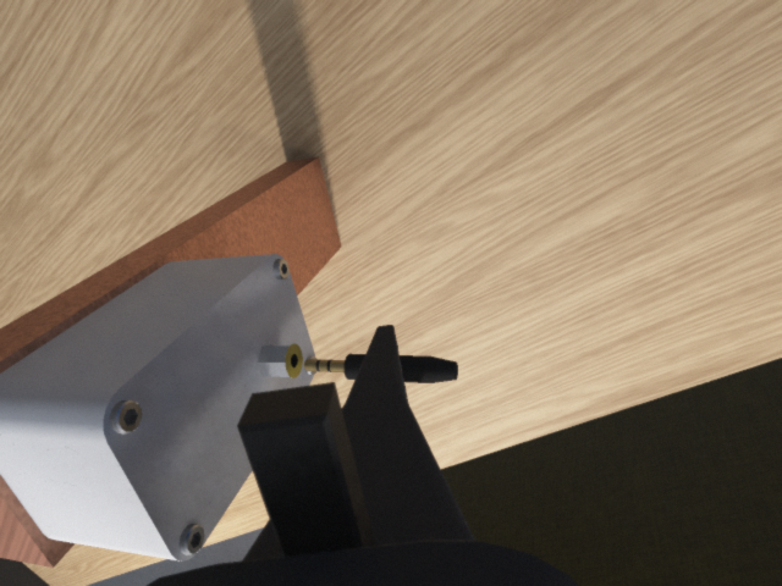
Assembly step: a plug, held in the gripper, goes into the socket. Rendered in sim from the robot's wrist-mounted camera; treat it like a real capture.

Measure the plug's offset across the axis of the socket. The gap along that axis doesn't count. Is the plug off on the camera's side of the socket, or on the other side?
the other side
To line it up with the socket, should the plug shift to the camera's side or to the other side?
the camera's side
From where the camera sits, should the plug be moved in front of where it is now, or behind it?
in front
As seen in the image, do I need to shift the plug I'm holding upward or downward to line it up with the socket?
upward
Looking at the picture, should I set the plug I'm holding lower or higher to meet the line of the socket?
higher
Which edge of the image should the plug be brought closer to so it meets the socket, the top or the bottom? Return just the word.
top
